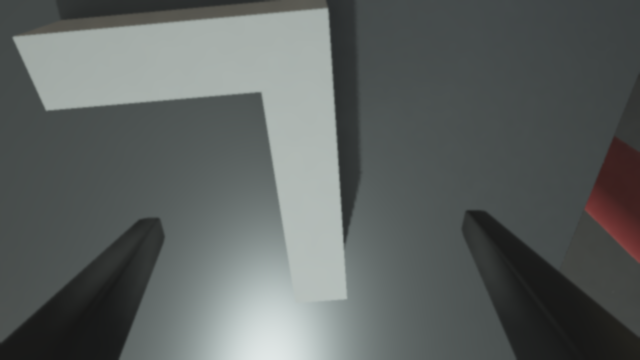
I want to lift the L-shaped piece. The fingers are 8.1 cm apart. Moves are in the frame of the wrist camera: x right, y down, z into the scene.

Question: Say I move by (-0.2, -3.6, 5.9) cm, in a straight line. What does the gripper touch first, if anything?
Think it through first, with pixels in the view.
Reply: Path of the gripper's tip: (313, 224) to (311, 122)
Height above the table: 8.7 cm to 1.8 cm
Nothing is in the way.
Answer: Nothing

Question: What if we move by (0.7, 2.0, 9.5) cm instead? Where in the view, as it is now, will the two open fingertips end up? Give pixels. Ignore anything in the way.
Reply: (250, 245) and (410, 241)

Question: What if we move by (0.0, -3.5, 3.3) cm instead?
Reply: (199, 116) and (430, 111)
